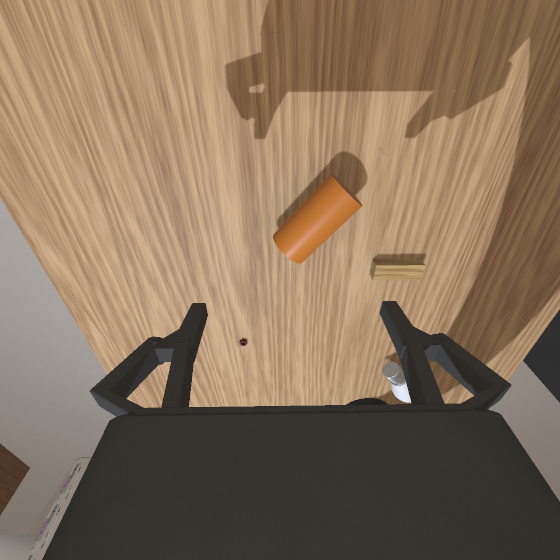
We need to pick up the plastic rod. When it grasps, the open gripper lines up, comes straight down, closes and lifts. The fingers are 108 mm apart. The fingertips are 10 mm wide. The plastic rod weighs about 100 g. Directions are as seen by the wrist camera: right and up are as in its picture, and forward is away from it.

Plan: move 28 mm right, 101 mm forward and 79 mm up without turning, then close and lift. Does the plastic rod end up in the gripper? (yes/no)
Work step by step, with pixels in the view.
Open fingertips: (262, 217) and (373, 216)
Their height above the table: 19 mm
Way in: clear.
The fingers overlap it by 23 mm from their tips.
Width at the pads: 63 mm
Once gripped, the pads press on it about 20° from head-on.
Weight: about 100 g
Center of mass: (315, 220), 4 mm horizontally from the middle of where it's gripped
The pads can hold that.
Answer: yes
